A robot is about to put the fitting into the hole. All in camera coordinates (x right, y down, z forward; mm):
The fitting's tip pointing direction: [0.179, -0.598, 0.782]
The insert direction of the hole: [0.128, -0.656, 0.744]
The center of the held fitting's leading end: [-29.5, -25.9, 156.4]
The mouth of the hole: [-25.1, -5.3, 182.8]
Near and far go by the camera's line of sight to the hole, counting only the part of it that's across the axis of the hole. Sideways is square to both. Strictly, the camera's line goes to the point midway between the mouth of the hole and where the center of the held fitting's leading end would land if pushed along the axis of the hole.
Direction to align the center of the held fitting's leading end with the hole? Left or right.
Right

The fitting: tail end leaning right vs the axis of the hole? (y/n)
No

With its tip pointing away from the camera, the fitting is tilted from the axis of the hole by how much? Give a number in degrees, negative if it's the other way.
2

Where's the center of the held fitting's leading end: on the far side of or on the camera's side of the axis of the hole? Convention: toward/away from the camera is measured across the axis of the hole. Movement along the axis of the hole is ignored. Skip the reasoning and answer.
Camera's side
